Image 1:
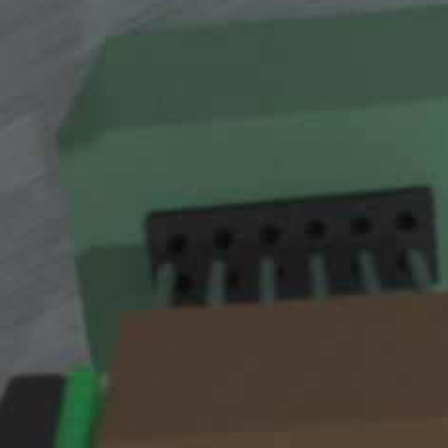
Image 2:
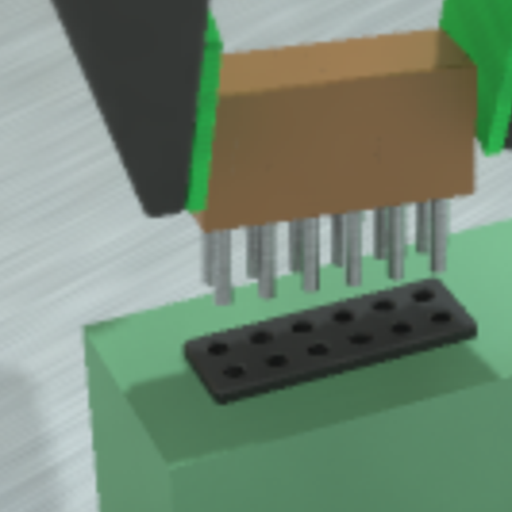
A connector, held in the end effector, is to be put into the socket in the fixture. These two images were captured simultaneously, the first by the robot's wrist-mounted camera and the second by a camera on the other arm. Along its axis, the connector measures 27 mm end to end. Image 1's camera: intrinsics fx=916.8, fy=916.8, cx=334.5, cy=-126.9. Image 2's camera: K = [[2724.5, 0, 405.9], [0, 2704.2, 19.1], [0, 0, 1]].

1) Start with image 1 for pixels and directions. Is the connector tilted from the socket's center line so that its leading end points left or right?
left
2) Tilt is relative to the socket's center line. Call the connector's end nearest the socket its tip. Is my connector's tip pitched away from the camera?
Yes.
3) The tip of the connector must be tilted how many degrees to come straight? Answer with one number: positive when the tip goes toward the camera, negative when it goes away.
+4°
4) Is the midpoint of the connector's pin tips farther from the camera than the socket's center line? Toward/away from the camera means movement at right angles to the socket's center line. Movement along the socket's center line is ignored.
no
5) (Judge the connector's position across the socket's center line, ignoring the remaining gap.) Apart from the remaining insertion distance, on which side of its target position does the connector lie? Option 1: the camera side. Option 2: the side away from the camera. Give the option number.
1
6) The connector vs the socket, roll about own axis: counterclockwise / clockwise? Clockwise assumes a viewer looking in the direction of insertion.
clockwise
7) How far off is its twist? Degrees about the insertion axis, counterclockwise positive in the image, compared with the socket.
-5
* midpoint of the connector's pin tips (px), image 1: (292, 288)
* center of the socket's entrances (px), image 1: (293, 254)
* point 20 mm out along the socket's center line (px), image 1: (292, 391)
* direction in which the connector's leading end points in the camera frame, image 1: [-0.10, -0.14, 0.99]
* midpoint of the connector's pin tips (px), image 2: (325, 275)
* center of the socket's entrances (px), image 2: (330, 331)
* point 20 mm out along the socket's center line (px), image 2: (324, 181)
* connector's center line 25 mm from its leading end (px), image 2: (325, 75)
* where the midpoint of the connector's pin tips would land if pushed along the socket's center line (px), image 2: (327, 327)
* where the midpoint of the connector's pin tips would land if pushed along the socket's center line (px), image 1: (293, 247)
